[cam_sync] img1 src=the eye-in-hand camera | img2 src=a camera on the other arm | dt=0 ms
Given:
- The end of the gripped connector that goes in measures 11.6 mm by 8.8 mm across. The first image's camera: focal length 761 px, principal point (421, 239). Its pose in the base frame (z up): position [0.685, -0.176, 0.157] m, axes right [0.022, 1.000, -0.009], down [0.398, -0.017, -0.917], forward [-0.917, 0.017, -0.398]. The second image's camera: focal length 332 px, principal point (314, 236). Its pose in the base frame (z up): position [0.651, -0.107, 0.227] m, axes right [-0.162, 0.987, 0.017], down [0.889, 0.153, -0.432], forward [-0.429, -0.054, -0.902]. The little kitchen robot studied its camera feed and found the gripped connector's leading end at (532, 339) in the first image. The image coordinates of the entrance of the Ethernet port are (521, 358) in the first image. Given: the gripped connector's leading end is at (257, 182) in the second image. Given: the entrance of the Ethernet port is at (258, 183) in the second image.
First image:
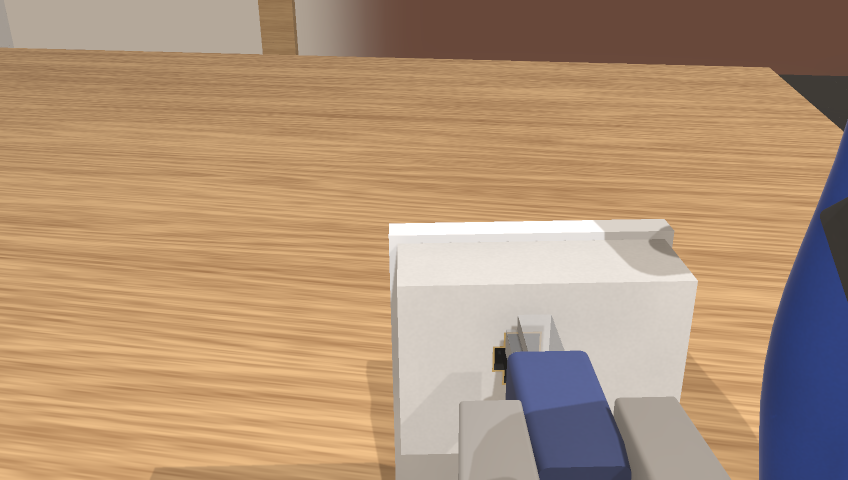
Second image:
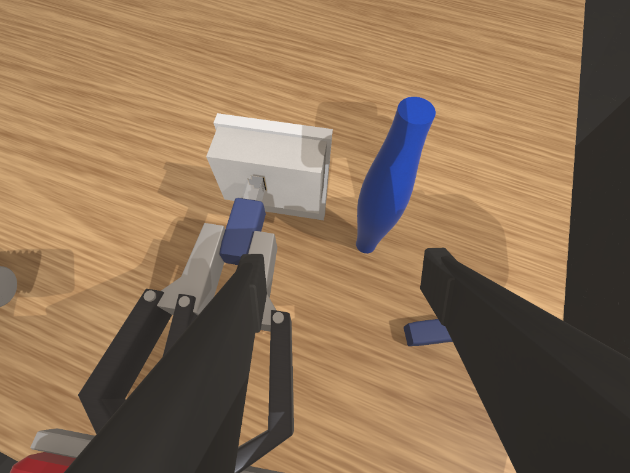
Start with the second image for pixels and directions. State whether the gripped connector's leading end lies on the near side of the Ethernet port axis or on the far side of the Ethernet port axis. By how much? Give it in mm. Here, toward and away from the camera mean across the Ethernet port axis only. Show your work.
The second image: tip at (257, 182), Ethernet port at (258, 183)
The first image: tip at (532, 339), Ethernet port at (521, 358)
Let g be the gap along the axis, d the offset away from the second image's camera, and s the offset to the right in the second image
s ≈ -0.7 mm
In the second image it looks -0.3 mm out along the axis: 0.85 g + 0.53 d = -0.3
In the first image it looks 3.1 mm across the axis (right is positive): -0.52 d + 0.85 s = 3.1
Solving: g = 4.1 mm, d = -7.1 mm
Final answer: 7.1 mm to the near side
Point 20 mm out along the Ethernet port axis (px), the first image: (537, 417)
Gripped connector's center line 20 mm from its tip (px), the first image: (550, 398)
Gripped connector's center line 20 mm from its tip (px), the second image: (248, 214)
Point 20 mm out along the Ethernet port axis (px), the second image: (250, 213)
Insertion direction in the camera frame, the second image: [0.16, -0.89, 0.43]
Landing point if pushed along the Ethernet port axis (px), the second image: (259, 176)
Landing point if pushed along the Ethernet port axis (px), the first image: (529, 329)
